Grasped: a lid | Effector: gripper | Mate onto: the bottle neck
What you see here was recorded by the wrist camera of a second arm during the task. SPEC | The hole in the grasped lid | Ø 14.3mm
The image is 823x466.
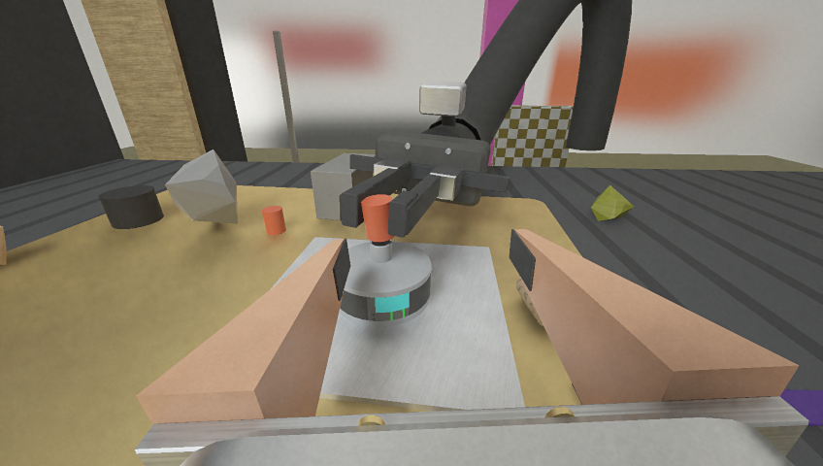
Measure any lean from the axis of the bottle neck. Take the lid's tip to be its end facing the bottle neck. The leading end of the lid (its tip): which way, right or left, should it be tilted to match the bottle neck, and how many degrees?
Left, 5°
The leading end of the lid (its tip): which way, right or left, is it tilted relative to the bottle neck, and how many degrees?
Right, 5°
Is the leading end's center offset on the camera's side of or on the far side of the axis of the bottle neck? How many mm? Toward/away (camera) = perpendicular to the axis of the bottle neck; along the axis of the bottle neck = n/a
1.7 mm to the far side
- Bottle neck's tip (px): (380, 241)
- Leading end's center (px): (381, 235)
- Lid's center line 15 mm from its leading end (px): (378, 211)
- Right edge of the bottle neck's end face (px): (391, 241)
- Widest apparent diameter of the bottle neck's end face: 22 px
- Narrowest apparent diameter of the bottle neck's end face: 10 px
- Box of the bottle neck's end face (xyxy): [369, 236, 391, 247]
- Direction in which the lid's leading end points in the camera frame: [0.09, 0.88, 0.46]
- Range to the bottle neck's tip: 18.4 cm
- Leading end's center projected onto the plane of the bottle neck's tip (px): (381, 240)
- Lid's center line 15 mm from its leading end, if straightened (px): (380, 210)
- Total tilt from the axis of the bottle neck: 5 deg
